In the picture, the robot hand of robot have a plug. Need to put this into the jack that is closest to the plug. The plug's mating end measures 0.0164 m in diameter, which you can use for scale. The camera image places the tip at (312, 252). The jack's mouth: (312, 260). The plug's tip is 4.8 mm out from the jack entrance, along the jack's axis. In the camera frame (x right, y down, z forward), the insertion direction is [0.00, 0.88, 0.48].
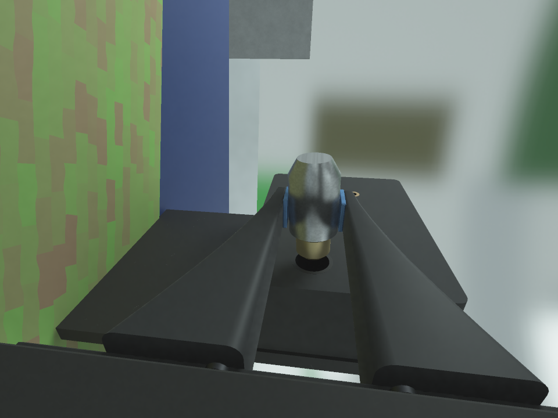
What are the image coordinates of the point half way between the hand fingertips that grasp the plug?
(313, 201)
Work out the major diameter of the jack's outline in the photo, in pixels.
34 px
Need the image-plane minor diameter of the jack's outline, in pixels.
21 px
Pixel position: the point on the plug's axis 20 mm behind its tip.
(313, 217)
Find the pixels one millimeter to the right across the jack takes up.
2.0
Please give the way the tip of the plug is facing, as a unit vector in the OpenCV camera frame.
[0.04, 0.88, 0.48]
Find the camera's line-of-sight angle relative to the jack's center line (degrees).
52.8 deg
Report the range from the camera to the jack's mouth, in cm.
15.5 cm
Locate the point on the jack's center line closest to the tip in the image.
(312, 252)
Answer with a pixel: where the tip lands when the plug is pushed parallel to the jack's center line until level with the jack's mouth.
(312, 260)
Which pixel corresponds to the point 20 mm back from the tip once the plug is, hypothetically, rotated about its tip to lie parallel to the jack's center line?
(315, 217)
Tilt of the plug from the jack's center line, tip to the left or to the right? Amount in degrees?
right, 2.7 deg
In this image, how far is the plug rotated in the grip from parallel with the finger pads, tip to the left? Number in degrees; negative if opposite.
-2.7
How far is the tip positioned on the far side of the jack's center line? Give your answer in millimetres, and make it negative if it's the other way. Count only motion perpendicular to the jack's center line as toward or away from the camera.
0.0
